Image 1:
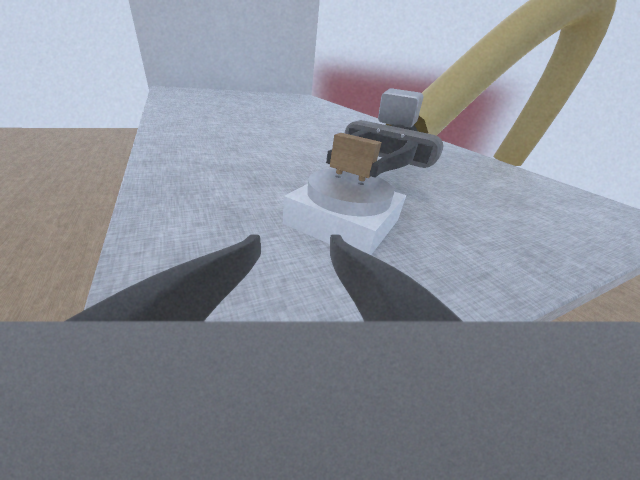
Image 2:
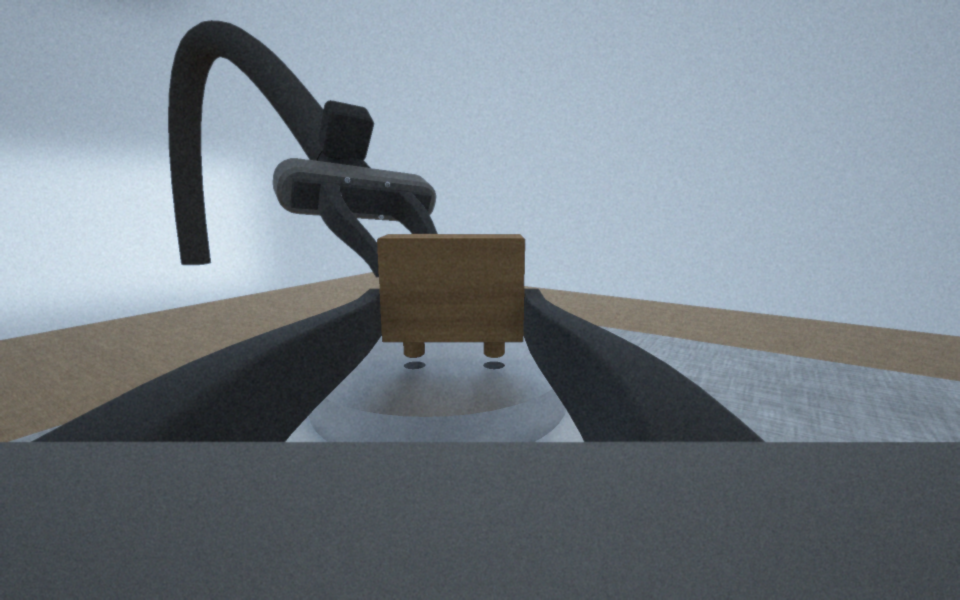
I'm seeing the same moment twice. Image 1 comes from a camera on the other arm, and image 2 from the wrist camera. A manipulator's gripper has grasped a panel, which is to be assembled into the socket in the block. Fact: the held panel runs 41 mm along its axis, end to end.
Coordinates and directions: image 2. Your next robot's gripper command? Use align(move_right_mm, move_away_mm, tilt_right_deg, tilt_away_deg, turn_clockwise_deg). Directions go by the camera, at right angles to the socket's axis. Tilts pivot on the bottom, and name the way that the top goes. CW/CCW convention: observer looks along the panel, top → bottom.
align(0.0, 0.0, 0, 0, 0)
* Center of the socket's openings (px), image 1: (349, 180)
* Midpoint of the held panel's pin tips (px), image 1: (350, 176)
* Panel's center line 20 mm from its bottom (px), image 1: (353, 158)
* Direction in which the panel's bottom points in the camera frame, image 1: [-0.09, 0.82, 0.57]
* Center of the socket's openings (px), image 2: (454, 365)
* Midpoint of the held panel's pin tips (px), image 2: (454, 354)
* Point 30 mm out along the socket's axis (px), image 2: (453, 279)
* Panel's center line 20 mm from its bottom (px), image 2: (453, 298)
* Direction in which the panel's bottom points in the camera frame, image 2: [0.00, 0.98, 0.22]
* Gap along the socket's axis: 3.8 mm
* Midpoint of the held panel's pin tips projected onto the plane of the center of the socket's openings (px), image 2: (454, 365)
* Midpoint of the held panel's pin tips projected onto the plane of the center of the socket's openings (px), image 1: (349, 180)
